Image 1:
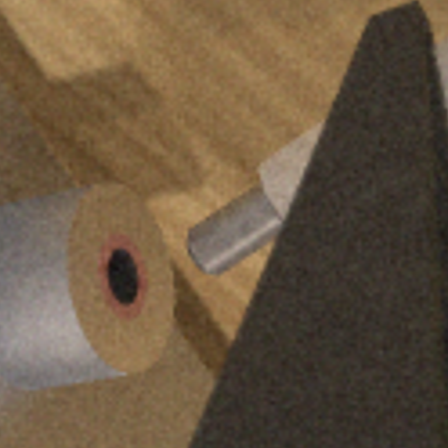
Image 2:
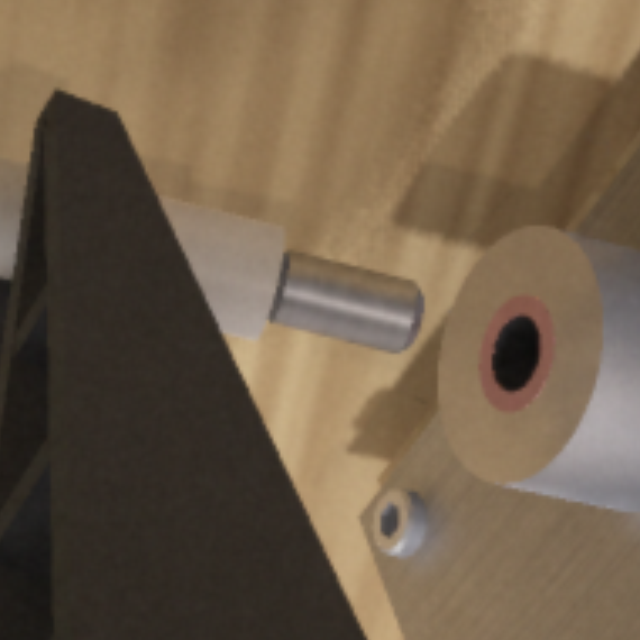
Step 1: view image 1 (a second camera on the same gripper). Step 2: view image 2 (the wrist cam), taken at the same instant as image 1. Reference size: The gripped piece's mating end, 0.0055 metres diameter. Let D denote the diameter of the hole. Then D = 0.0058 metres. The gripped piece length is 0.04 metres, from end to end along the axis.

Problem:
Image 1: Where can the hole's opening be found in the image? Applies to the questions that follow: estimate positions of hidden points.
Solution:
(123, 276)
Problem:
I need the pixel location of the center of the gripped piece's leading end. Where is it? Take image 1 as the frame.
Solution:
(198, 256)
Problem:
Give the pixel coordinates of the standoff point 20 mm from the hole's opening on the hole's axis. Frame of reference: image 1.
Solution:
(298, 243)
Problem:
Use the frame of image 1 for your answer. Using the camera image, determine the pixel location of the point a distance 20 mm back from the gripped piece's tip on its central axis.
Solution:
(359, 149)
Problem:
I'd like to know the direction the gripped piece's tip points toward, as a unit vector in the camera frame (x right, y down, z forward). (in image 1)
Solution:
[-0.80, 0.55, 0.24]
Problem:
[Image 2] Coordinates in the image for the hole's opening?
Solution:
(516, 353)
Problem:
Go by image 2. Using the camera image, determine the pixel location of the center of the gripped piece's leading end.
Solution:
(416, 320)
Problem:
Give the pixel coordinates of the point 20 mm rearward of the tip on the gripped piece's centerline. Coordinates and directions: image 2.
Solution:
(147, 253)
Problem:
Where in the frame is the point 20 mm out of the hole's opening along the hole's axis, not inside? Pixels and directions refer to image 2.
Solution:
(284, 297)
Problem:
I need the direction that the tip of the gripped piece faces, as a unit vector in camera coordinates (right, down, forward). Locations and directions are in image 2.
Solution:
[0.97, 0.24, 0.00]
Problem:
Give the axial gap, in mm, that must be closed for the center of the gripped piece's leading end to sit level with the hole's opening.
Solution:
8.6 mm
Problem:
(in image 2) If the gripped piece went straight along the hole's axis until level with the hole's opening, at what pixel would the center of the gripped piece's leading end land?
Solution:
(512, 343)
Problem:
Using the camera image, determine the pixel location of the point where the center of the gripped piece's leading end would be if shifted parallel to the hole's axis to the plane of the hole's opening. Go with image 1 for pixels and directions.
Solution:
(126, 270)
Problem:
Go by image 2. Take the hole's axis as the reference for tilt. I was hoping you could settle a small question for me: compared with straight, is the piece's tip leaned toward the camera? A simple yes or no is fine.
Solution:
Yes
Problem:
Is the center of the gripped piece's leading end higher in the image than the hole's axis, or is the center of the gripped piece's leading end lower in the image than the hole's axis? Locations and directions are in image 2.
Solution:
higher
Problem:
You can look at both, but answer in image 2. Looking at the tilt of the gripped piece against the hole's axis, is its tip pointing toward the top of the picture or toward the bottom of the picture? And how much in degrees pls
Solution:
0°
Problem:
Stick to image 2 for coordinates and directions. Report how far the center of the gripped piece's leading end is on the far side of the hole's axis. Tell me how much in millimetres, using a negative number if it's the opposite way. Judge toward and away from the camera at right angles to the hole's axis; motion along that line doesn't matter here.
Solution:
+0.7
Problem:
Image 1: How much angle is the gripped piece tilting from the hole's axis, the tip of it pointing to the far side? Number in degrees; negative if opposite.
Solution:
-5
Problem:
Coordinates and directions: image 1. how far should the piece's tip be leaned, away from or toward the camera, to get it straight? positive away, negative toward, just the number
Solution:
+5°
